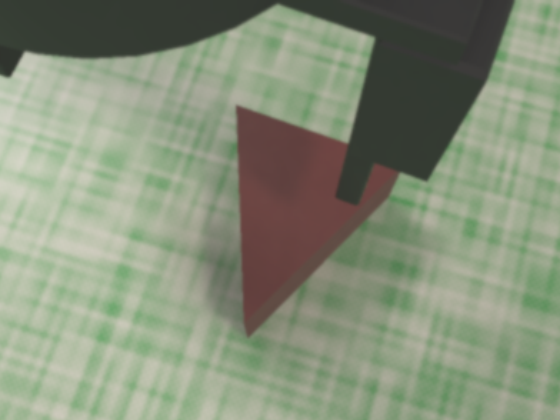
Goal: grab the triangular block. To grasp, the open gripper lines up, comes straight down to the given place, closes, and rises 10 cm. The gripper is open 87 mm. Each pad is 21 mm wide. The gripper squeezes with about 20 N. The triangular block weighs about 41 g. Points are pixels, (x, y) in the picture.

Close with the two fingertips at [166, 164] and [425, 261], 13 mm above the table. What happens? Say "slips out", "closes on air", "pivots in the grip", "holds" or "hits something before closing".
holds
